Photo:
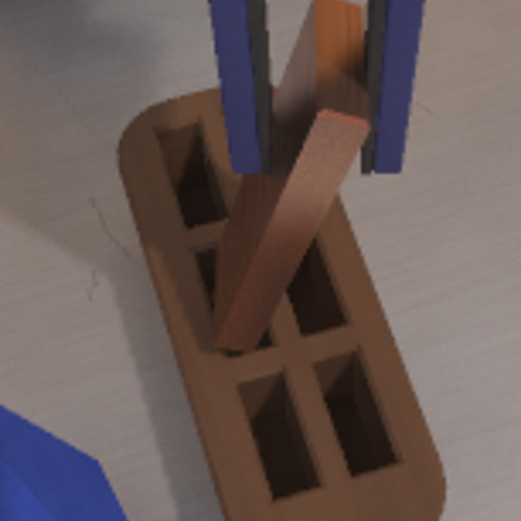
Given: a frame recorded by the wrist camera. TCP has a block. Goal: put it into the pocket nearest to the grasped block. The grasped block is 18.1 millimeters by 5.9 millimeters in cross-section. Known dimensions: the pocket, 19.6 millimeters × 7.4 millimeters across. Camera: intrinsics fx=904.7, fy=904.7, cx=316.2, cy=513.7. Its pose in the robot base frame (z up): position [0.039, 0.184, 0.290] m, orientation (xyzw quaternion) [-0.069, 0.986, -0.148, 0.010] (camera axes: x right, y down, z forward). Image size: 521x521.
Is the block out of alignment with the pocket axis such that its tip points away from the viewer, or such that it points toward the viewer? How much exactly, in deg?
Toward, 2 degrees
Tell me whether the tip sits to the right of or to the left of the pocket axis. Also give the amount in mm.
0 mm
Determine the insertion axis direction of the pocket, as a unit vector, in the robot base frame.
[0.00, 0.00, -1.00]
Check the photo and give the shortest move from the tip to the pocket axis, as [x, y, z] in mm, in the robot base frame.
[0.9, -2.6, 0.0]
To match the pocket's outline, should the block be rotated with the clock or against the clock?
against
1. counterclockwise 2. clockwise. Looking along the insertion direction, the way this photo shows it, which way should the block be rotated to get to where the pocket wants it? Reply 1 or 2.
1
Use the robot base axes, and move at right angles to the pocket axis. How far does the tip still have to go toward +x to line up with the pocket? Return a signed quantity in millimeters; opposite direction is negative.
1
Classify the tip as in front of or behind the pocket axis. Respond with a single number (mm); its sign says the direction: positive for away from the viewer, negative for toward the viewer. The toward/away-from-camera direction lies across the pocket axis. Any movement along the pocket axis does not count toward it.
-3
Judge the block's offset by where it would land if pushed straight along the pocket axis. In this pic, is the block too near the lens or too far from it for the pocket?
Too near
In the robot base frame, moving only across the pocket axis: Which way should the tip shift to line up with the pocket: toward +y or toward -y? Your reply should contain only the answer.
-y
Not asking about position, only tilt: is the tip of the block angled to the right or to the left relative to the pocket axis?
Left
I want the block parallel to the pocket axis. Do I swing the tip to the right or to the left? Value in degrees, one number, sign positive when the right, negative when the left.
20
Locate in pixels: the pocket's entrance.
x=232, y=295
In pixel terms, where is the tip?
x=233, y=301
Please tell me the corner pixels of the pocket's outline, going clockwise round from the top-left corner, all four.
x=193, y=250, x=237, y=238, x=273, y=342, x=227, y=356
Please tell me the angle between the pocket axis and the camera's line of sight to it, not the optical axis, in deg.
31 degrees
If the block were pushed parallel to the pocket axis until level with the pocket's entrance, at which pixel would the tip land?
x=235, y=311
